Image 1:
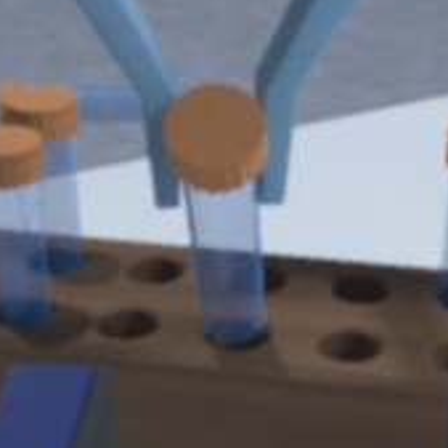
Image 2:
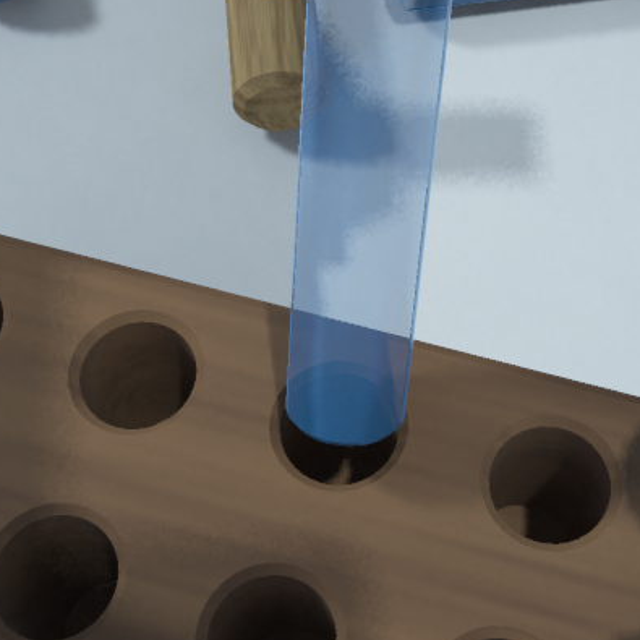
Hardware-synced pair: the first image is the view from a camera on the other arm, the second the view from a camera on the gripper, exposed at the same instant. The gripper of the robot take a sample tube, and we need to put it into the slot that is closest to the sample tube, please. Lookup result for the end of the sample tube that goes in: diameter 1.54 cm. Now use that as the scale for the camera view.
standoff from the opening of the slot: 4 mm
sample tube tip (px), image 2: (345, 413)
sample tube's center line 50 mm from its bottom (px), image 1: (223, 217)
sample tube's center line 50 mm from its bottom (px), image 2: (376, 32)
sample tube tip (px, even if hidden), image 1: (233, 318)
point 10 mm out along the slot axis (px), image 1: (236, 297)

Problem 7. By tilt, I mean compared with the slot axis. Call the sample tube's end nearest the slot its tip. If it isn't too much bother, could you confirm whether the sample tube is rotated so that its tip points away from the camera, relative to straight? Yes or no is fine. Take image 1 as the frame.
Yes

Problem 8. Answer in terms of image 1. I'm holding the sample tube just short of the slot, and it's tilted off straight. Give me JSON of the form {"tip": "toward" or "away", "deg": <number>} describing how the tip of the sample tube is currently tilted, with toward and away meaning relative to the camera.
{"tip": "away", "deg": 34}

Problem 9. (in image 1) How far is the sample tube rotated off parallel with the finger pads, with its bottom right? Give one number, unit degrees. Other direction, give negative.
5
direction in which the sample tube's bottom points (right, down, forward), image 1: [0.03, 0.38, 0.92]
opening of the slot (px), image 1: (236, 331)
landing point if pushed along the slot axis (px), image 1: (233, 331)

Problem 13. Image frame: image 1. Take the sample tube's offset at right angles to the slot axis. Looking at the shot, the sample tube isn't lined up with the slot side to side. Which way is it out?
Left
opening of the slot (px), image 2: (339, 424)
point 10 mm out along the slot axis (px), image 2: (335, 396)
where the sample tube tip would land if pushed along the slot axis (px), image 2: (346, 424)

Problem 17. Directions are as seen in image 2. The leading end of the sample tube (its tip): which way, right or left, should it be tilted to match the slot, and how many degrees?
Right, 9°

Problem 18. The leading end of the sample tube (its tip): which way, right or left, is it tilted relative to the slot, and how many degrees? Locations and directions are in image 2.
Left, 9°
